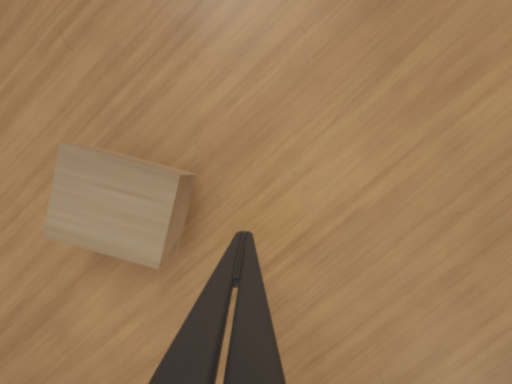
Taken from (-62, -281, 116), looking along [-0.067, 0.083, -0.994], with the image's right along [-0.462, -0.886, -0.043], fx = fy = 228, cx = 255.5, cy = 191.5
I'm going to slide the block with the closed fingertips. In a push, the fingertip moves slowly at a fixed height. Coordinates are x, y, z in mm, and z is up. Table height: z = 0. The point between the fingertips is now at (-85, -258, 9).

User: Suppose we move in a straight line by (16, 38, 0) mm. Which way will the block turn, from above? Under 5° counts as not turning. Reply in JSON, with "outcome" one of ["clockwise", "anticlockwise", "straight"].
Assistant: {"outcome": "clockwise"}
